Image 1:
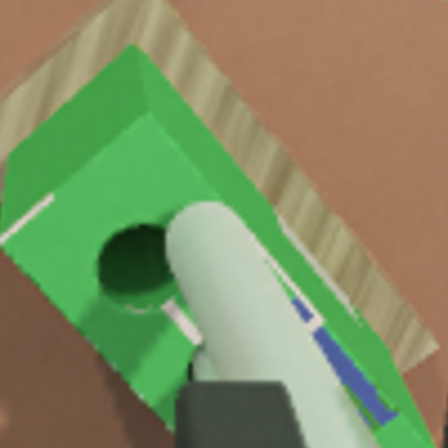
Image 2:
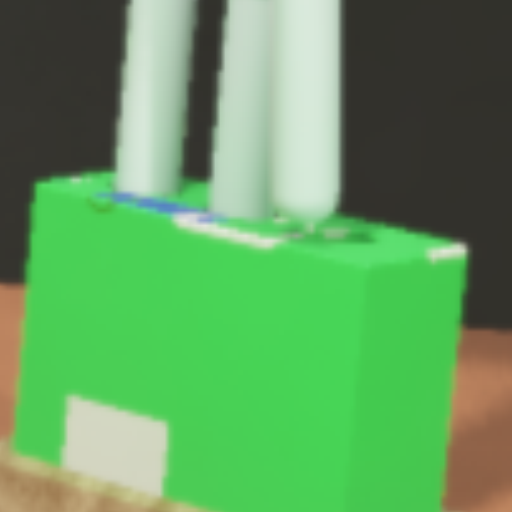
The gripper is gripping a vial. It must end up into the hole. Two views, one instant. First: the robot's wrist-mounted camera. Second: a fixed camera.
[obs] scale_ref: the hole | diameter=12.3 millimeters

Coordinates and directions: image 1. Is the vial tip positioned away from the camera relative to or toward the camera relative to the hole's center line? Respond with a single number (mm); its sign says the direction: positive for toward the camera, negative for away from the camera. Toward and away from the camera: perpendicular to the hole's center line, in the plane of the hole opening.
5
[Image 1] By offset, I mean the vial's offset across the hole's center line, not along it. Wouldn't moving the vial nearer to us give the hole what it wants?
No
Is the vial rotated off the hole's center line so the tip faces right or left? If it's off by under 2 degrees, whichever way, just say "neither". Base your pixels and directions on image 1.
Left
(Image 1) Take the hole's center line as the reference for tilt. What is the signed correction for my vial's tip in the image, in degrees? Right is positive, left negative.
5°
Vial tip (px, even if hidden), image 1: (199, 231)
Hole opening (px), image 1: (141, 269)
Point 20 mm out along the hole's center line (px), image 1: (148, 324)
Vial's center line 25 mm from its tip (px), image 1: (234, 298)
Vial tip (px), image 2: (304, 224)
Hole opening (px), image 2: (340, 234)
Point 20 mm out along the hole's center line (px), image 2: (352, 110)
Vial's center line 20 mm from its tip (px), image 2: (305, 99)
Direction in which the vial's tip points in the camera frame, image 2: [-0.01, 0.99, 0.14]
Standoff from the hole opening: 3 mm
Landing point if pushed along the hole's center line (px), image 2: (302, 241)
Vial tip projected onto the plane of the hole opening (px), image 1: (198, 224)
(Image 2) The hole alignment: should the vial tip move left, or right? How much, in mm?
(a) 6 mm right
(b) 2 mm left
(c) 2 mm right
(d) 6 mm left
a
